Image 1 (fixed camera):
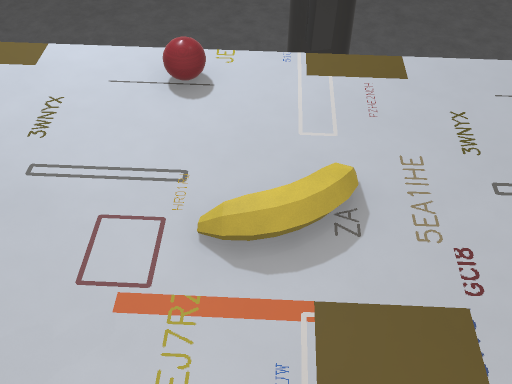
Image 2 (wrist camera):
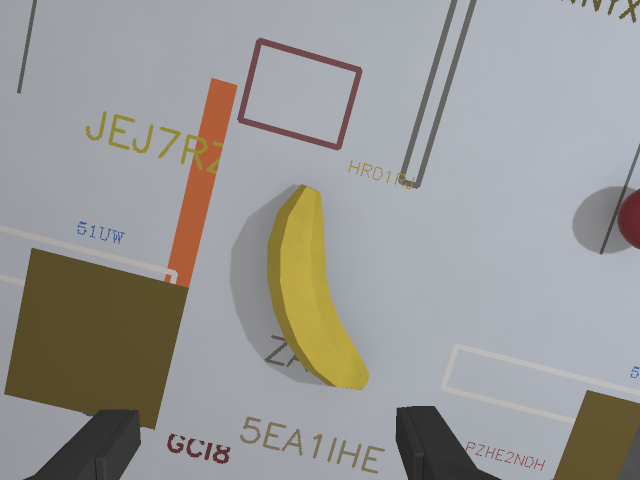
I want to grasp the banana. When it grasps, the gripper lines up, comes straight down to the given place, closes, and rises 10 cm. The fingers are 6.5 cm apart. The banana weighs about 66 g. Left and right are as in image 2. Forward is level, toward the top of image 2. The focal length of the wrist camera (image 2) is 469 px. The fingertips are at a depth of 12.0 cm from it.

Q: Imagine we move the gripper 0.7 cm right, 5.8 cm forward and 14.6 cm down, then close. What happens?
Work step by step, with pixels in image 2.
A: Open fingertips: (241, 180) and (360, 180)
Their height above the table: 1.5 cm
Way in: clear.
Between the pads: nothing. They close 0.4 cm short of it.
Answer: The fingers miss it, and close on air.

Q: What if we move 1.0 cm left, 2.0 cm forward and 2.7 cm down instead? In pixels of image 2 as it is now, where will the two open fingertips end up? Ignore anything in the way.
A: (135, 317) and (348, 316)

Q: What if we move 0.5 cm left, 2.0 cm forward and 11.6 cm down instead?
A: (210, 259) and (342, 259)

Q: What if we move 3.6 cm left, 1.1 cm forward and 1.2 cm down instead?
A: (20, 367) and (258, 365)
